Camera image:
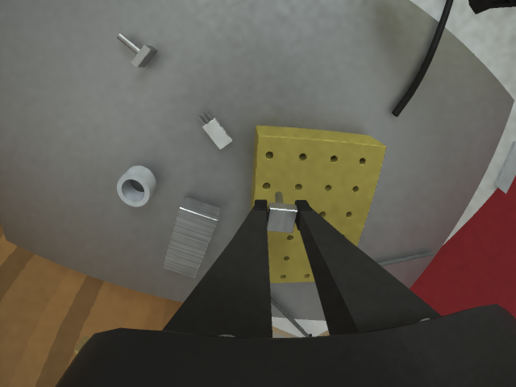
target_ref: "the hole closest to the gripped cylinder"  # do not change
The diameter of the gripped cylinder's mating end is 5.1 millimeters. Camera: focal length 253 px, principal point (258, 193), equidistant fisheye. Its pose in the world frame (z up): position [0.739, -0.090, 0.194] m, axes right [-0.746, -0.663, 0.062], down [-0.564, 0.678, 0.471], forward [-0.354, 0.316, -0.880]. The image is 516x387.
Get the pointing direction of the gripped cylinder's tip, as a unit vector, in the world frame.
[-0.05, -0.06, -1.00]
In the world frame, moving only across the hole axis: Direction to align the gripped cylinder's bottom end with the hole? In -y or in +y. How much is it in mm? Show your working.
Move right ≈ -6.8 mm, along [-0.57, -0.82, 0.00]
Move away from the camera ≈ -2.2 mm, along [-0.82, 0.57, 0.00]
y: -6.8 × -0.82 + -2.2 × 0.57 = 4.3 mm
Answer: 4.3 mm +y
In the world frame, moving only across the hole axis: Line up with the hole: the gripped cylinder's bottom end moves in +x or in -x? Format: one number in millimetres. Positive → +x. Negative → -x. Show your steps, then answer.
Move right ≈ -6.8 mm, along [-0.57, -0.82, 0.00]
Move away from the camera ≈ -2.2 mm, along [-0.82, 0.57, 0.00]
x: -6.8 × -0.57 + -2.2 × -0.82 = 5.7 mm
Answer: 5.7
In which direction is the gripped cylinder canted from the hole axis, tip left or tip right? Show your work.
Tip at (278, 194)
30 mm back along its center line: (281, 219)
If it were straight, that would be at (285, 219)
The difference has a component of 4.1 px left
At about 1.71 px/mm, that's 4.1 / 1.71 = 2.4 mm
Its back end leans asin(2.4 / 30) = 5° that way, so its tip points right
Answer: right
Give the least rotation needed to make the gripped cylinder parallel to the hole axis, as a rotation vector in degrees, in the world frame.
[3, -3, 0]
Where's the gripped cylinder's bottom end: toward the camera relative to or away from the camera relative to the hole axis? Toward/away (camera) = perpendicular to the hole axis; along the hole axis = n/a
away
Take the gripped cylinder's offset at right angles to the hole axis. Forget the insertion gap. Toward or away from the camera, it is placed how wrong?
Too far away from the camera
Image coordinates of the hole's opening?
(266, 186)
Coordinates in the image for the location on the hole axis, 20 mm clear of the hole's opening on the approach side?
(269, 199)
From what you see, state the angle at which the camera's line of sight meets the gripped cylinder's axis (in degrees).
29
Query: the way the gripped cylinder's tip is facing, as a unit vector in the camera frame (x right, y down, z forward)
[0.02, -0.48, 0.88]
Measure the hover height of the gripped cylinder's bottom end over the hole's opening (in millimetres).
12.3
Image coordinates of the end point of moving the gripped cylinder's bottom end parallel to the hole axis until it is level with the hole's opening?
(276, 186)
